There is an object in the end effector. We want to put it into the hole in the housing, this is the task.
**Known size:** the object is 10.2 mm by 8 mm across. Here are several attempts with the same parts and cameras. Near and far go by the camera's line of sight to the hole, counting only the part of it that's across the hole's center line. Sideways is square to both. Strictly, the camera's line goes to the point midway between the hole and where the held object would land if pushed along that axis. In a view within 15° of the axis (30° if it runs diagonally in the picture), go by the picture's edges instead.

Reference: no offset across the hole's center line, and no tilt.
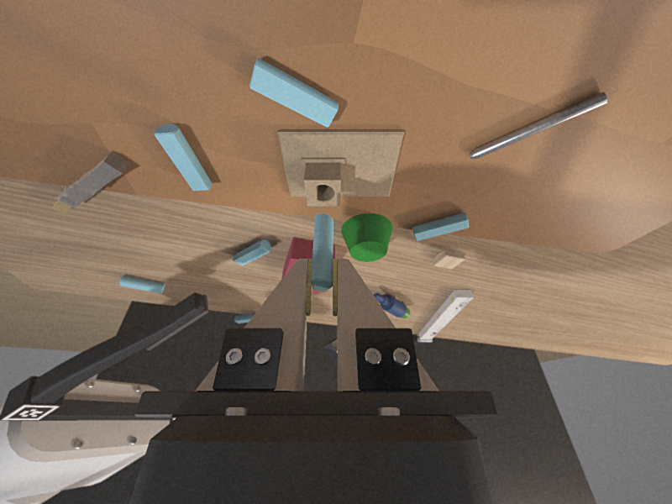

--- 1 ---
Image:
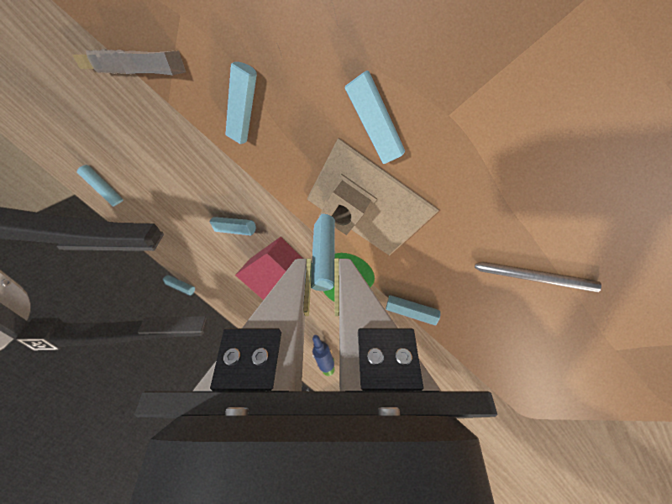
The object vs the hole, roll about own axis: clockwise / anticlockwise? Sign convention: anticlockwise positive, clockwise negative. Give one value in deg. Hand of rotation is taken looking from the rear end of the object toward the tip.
-1
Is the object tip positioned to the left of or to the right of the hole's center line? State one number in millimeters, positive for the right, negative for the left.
-4.9
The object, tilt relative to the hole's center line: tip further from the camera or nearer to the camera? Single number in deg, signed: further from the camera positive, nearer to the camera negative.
-3
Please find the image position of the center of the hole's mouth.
(340, 215)
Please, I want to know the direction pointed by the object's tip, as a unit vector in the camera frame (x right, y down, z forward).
[0.00, -0.83, 0.55]

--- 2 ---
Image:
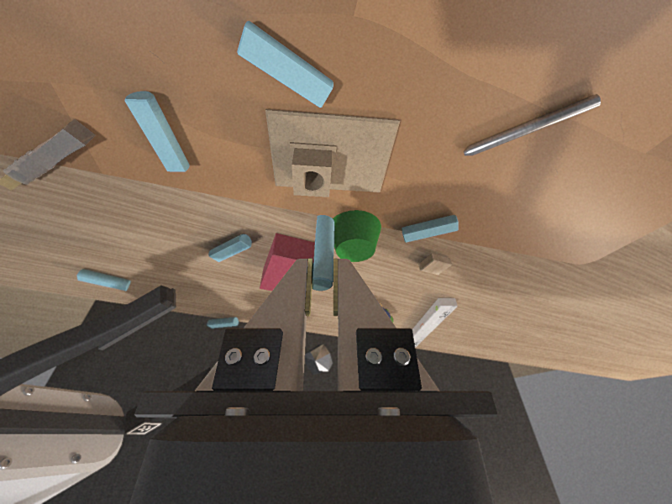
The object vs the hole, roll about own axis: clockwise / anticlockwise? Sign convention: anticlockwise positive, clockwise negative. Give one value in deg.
-3
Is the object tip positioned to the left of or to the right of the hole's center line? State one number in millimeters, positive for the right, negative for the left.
6.2
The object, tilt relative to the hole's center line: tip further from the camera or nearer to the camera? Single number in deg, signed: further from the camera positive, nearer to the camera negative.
0
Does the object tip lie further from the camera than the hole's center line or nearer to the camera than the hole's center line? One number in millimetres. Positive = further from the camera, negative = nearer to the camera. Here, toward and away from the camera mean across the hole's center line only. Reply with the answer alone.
10.1
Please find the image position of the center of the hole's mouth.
(311, 181)
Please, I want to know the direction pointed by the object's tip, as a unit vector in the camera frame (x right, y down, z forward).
[0.01, -0.81, 0.59]
